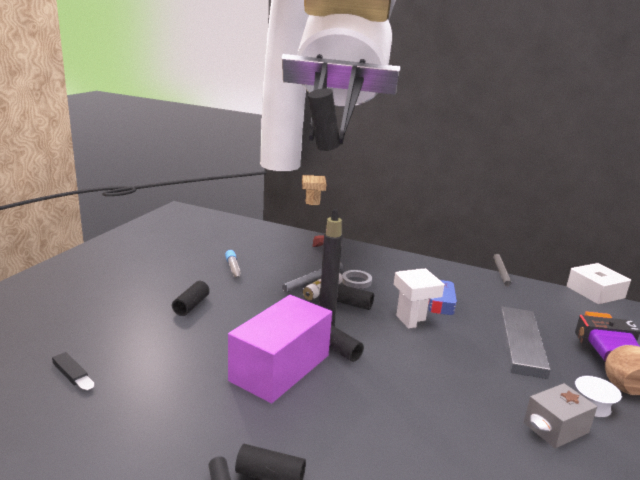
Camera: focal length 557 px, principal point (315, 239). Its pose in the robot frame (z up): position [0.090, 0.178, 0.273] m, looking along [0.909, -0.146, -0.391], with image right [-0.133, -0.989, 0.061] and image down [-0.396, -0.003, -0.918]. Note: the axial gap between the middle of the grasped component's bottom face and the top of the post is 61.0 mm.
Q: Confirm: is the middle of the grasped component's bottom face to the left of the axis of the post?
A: yes

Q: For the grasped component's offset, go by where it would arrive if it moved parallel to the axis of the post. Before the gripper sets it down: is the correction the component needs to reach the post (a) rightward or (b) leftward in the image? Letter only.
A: a

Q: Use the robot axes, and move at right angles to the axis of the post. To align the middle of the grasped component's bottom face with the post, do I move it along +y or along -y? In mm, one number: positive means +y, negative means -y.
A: -14.8

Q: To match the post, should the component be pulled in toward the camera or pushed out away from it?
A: Pushed out

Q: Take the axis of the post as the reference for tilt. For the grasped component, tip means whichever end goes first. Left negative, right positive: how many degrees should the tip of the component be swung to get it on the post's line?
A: -11.9°

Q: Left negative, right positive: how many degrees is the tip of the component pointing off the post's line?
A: 11.9°

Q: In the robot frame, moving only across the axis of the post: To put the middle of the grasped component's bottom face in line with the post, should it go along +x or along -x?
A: +x

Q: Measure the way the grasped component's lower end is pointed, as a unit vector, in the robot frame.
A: [0.16, -0.24, -0.96]

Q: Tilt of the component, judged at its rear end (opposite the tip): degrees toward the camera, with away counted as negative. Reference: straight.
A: 11.9°

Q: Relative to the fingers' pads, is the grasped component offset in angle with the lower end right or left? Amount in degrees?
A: 12.5 degrees right

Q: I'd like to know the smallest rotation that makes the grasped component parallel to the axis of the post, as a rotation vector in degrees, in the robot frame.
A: [14, 9, 0]

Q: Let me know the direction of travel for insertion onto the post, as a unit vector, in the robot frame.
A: [0.00, 0.00, -1.00]
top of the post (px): (335, 209)
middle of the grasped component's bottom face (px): (328, 145)
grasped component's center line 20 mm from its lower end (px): (324, 120)
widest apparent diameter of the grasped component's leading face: 24 px
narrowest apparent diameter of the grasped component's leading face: 10 px
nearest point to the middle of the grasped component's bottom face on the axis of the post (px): (341, 137)
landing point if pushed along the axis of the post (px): (323, 222)
